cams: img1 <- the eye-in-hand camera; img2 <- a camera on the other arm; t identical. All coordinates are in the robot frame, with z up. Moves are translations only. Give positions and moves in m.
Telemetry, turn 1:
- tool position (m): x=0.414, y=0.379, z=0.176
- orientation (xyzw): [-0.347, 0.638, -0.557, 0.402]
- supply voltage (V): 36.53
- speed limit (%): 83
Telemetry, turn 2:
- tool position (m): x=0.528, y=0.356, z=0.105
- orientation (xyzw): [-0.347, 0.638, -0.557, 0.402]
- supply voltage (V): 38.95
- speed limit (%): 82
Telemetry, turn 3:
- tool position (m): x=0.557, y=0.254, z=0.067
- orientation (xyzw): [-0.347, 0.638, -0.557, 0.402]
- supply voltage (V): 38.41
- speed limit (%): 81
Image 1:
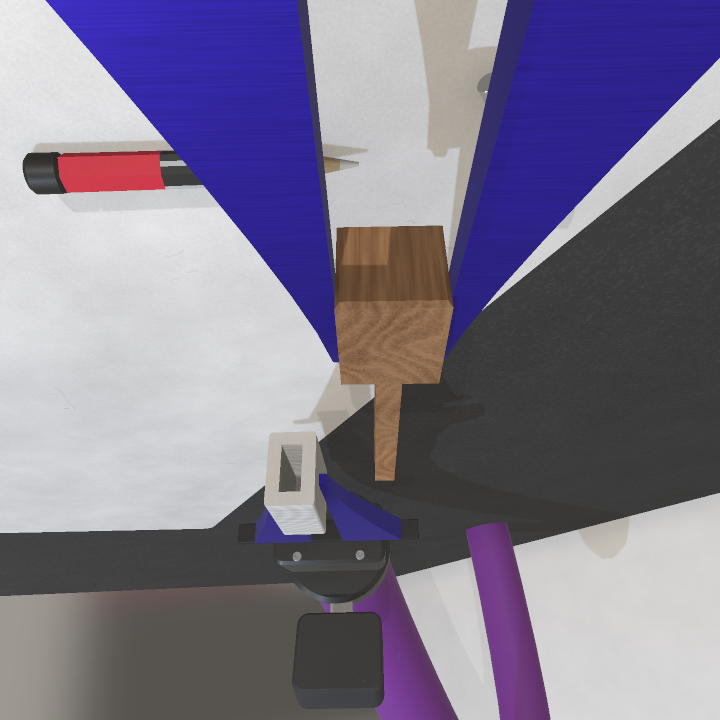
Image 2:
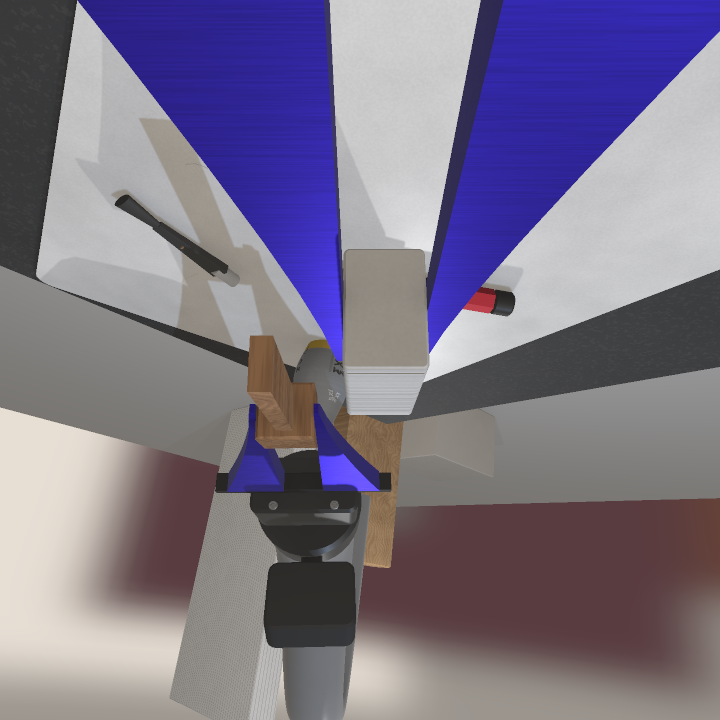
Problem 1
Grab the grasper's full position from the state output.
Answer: x=0.557, y=0.254, z=0.067

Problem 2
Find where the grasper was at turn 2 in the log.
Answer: x=0.528, y=0.356, z=0.105
